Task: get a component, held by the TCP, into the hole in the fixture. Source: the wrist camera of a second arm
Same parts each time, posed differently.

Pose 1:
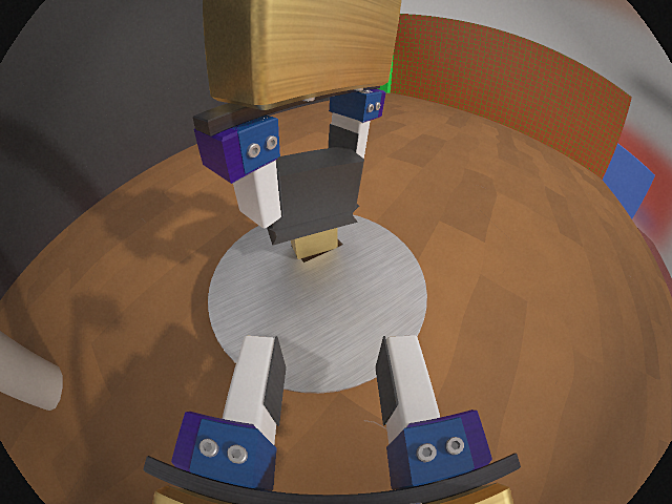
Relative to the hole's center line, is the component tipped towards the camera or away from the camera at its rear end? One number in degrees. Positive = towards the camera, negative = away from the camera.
0
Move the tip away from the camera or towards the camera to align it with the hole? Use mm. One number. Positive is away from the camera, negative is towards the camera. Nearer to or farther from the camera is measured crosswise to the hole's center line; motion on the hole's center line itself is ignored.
1.1
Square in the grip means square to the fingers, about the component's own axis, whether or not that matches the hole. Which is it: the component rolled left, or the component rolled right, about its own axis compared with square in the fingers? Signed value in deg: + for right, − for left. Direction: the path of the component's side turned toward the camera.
-28
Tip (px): (313, 246)
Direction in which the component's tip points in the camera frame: [-0.01, 0.70, 0.71]

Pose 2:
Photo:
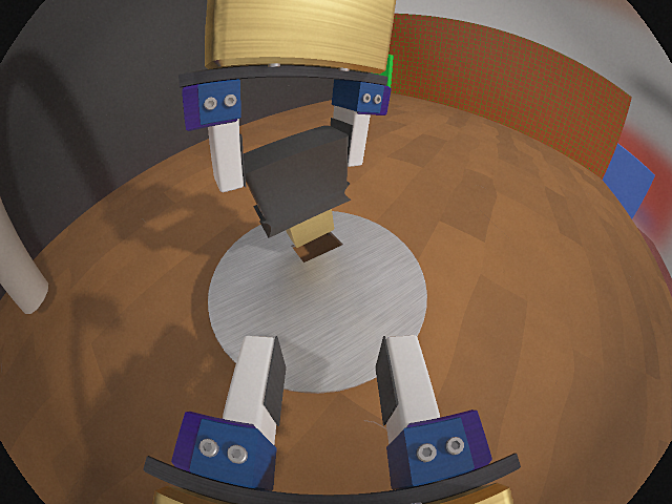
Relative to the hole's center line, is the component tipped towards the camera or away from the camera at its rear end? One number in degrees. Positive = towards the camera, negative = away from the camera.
4
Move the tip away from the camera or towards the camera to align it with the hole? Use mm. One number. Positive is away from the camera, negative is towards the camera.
-2.6
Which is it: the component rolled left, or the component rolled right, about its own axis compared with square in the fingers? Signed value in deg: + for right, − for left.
-3
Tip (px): (310, 232)
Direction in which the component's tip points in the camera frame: [0.09, 0.64, 0.76]
